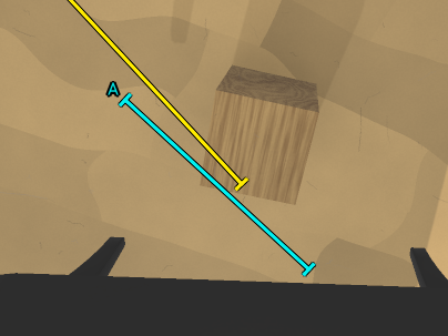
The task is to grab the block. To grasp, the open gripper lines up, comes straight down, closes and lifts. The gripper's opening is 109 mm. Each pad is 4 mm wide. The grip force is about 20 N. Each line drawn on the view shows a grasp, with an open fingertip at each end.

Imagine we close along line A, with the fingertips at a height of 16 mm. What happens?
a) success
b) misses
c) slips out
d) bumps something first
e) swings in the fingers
b
